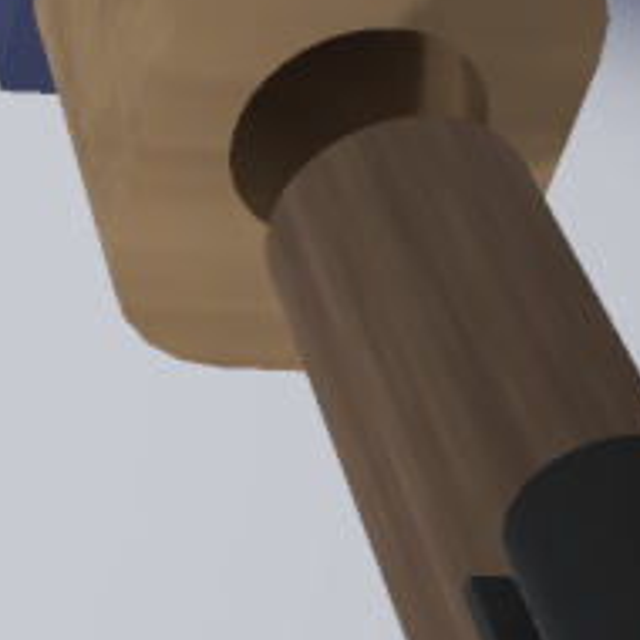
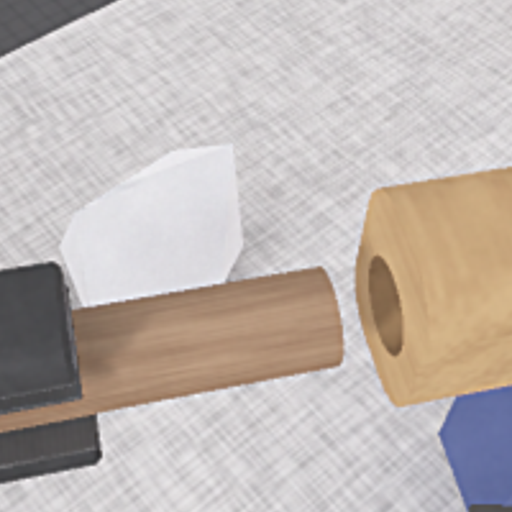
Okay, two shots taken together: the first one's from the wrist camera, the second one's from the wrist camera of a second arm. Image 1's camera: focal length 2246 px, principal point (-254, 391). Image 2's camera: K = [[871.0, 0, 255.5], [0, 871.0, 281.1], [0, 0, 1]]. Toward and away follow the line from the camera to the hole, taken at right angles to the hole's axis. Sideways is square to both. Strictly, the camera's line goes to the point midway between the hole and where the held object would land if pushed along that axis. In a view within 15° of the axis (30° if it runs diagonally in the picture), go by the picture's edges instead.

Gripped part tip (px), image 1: (398, 227)
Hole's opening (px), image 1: (358, 139)
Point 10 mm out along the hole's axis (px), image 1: (399, 229)
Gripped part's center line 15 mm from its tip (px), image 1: (469, 381)
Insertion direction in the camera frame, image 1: [-0.05, -0.65, 0.76]
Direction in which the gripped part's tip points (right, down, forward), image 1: [-0.05, -0.65, 0.76]
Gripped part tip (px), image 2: (328, 316)
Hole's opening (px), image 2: (385, 306)
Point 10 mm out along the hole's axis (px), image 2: (327, 316)
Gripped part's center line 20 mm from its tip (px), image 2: (209, 338)
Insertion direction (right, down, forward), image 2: [0.97, -0.17, 0.15]
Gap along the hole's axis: 9.8 mm
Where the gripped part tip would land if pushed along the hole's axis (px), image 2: (385, 306)
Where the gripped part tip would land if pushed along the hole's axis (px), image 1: (358, 139)
